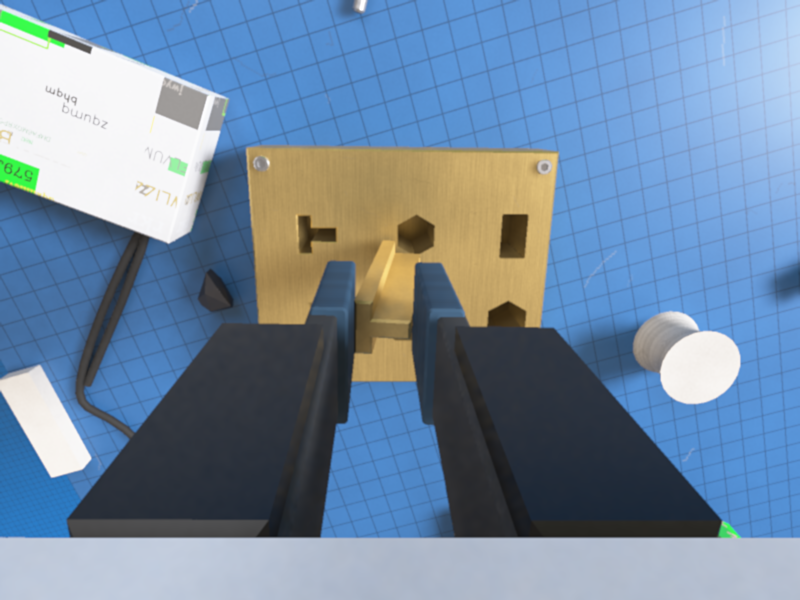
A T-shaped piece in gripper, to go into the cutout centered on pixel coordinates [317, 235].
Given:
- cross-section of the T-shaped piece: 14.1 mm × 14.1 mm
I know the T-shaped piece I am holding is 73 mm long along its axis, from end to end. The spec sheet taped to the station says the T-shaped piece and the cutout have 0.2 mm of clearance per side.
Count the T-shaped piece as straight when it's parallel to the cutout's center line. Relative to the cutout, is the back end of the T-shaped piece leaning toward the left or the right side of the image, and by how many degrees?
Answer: Toward the left side, 6 degrees
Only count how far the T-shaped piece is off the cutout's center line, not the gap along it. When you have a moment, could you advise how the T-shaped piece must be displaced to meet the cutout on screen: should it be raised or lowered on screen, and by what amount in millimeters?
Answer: Raised, 9 mm
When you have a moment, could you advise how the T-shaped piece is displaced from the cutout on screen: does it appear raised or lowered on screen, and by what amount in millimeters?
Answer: Lowered, 9 mm
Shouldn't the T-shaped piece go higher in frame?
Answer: Yes
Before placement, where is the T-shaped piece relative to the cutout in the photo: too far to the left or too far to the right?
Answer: It's too far to the right.
